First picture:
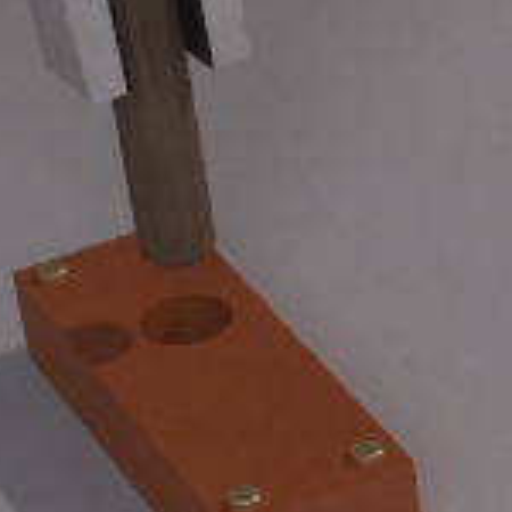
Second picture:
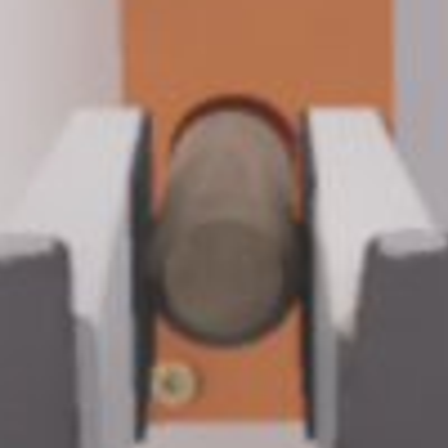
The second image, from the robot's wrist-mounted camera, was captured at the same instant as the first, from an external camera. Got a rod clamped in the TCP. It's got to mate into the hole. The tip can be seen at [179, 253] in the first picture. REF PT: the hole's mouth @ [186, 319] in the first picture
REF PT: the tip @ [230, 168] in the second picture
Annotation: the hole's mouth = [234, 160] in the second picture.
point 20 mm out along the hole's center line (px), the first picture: [168, 218]
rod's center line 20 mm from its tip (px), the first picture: [161, 149]
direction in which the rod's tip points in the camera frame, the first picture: [0.05, 0.84, 0.55]
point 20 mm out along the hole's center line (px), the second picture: [233, 188]
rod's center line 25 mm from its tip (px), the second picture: [227, 207]
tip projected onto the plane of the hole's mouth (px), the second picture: [231, 150]
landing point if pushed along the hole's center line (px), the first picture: [191, 321]
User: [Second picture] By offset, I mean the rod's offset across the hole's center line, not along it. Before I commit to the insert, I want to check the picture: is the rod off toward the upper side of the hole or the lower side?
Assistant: It's off toward the upper side in the picture.
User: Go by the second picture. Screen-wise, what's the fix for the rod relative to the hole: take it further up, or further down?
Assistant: Take it further down on the screen.
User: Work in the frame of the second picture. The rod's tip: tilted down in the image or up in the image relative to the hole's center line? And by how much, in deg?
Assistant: 0 deg
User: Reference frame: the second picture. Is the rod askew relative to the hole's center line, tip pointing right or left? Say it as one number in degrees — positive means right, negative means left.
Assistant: 0
